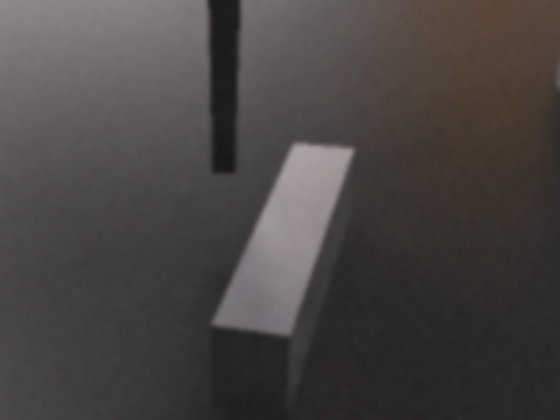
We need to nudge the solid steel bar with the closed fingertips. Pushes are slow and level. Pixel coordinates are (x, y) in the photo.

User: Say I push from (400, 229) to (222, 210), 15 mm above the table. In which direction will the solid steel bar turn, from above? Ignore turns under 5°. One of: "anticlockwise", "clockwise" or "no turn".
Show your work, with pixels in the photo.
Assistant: In the photo, it goes mostly left.
The center of mass is at (290, 263).
The push's line passes above the center of mass.
Pushing left, above the center of mass, turns it counterclockwise.
Answer: anticlockwise
